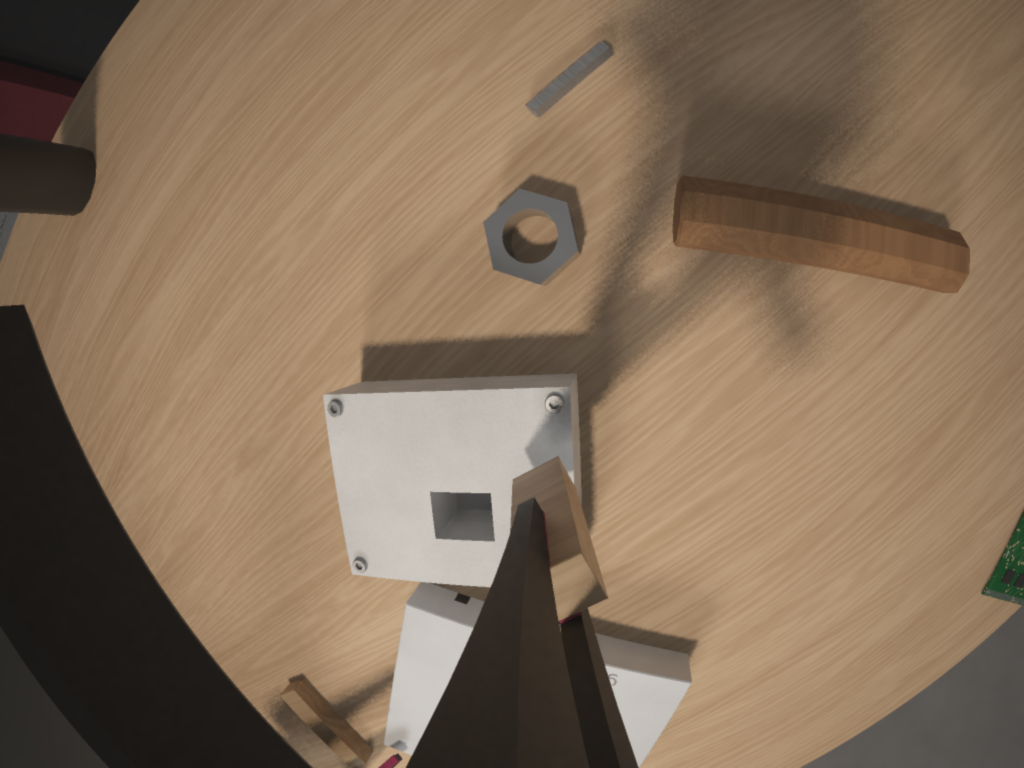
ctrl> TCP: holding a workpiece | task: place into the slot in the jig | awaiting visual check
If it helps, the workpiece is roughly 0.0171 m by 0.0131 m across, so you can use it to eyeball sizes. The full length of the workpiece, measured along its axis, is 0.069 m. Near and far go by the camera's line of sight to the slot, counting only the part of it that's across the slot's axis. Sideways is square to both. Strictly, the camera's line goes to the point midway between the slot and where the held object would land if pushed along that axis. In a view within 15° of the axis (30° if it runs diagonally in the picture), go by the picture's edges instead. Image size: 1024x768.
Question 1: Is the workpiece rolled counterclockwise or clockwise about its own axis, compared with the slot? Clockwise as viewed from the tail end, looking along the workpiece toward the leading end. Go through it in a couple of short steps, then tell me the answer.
Across its leading end, its midline runs from (521, 495) to (567, 472)
Matched to the slot, that would run from (518, 485) to (569, 481)
So it's rolled about 25° counterclockwise
Answer: Counterclockwise
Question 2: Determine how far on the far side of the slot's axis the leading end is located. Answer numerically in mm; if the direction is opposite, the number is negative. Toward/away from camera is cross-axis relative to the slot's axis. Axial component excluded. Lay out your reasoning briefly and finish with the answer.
Leading end at (544, 483), slot at (462, 516)
Gap along the axis ≈ 11.0 mm
Pushed straight in, it lands at (548, 473)
Its miss has a component of 81.0 px towards the camera
Scale that way ≈ 2.48 px/mm
Offset = 81.0 / 2.48 = 32.7 mm
Answer: -32.7
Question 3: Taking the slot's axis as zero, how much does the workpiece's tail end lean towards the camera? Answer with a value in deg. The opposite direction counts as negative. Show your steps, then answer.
Leading end at (544, 483)
50 mm back along its center line: (553, 552)
If it were straight, that would be at (516, 553)
The difference has a component of 16.8 px towards the camera
At about 3.6 px/mm, that's 16.8 / 3.6 = 4.7 mm
Its tail end leans asin(4.7 / 50) = 5° that way, so its leading end points away from the camera
Answer: +5
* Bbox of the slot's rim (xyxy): [429, 491, 495, 541]
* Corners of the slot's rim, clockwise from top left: (429, 491), (490, 493), (495, 541), (435, 538)
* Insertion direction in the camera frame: [0.19, -0.16, 0.97]
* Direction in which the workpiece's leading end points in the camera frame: [0.02, -0.15, 0.99]
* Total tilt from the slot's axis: 10°
